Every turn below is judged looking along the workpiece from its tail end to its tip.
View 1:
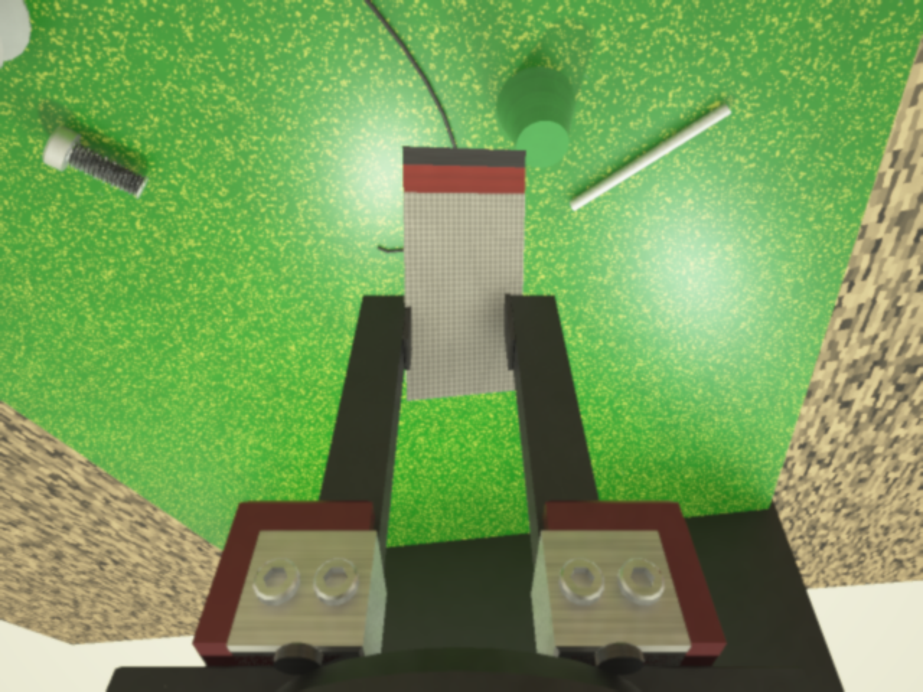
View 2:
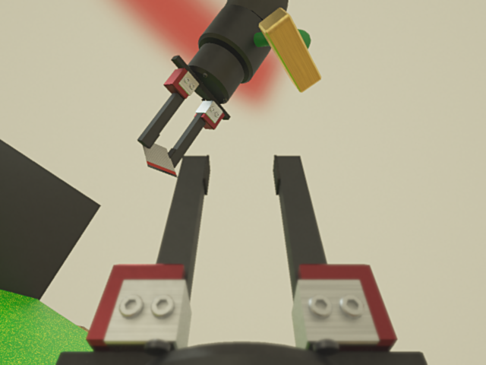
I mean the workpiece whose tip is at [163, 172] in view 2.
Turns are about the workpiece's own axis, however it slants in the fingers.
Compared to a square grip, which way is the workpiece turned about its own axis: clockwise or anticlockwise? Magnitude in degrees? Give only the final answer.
18 deg clockwise
